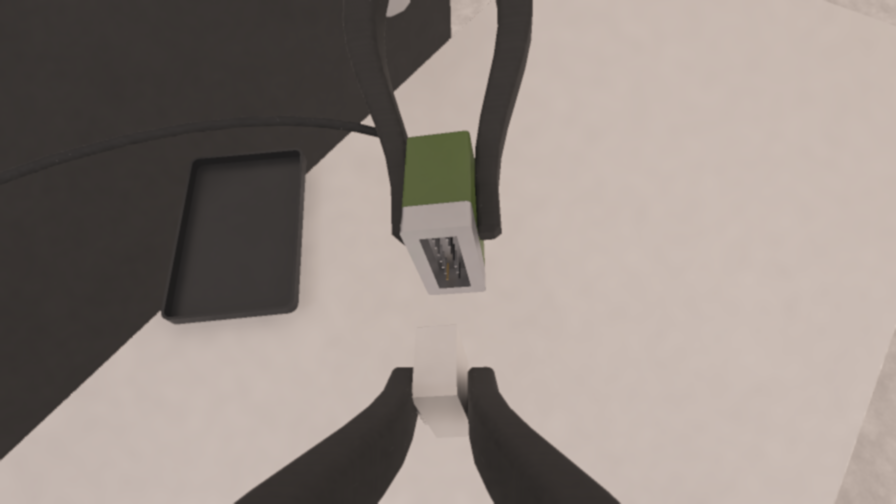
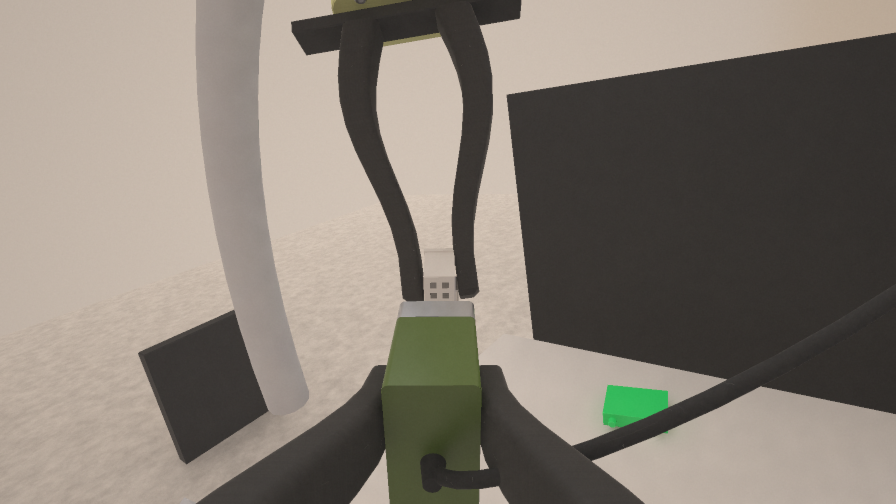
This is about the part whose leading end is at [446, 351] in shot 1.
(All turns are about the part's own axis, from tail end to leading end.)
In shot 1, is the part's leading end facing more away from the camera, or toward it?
away
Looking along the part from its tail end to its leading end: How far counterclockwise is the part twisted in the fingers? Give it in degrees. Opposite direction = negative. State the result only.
8
